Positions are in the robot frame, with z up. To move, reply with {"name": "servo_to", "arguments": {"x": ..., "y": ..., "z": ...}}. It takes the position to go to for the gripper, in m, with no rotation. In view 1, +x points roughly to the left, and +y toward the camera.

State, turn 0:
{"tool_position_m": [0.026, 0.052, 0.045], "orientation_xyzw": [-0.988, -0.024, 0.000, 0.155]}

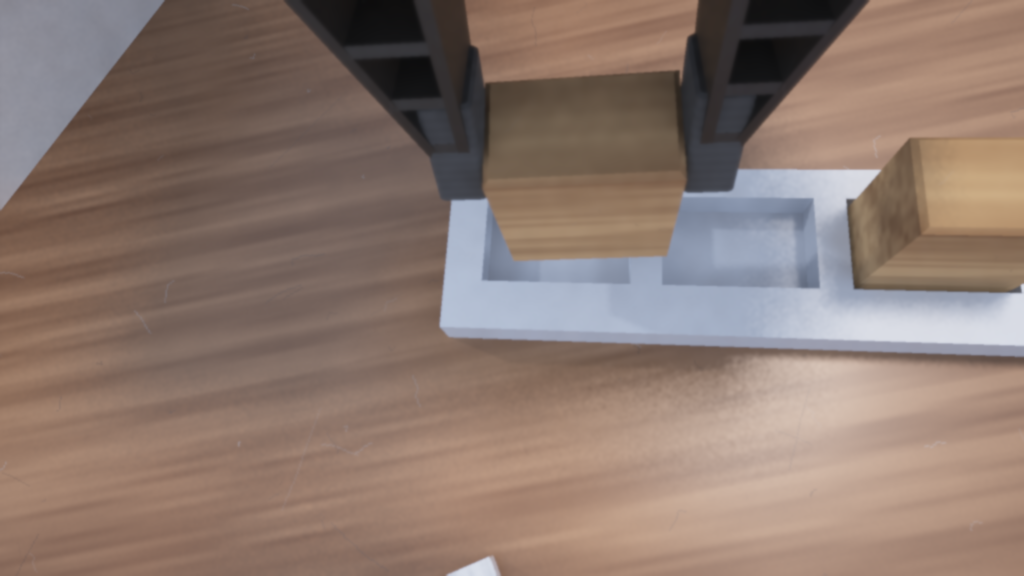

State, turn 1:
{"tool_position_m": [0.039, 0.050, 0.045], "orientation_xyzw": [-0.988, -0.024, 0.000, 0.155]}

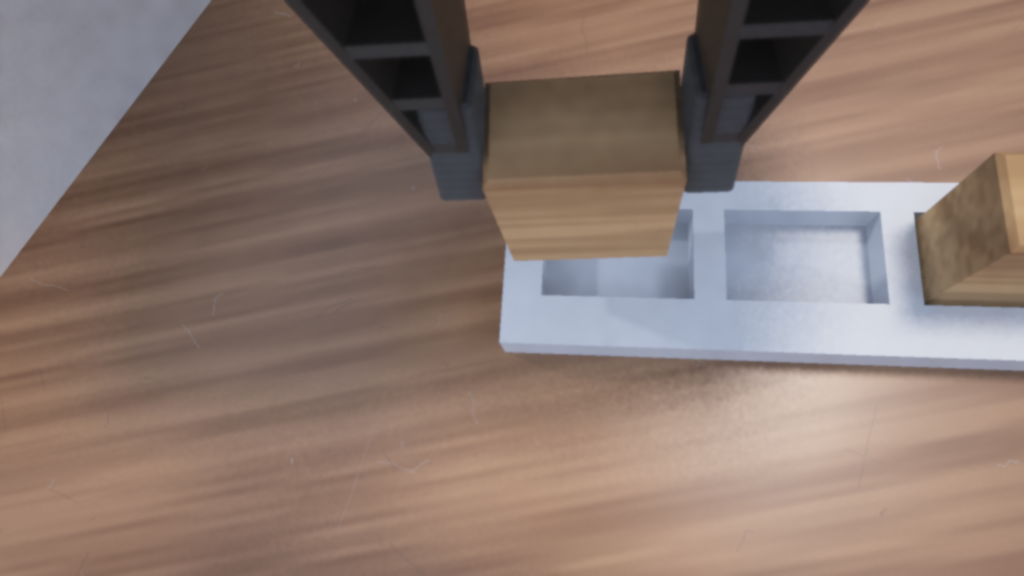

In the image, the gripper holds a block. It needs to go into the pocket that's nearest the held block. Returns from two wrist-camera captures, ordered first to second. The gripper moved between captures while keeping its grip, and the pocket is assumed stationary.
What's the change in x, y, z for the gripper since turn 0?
[0.013, -0.002, 0.000]
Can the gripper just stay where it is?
{"name": "servo_to", "arguments": {"x": 0.039, "y": 0.050, "z": 0.045}}
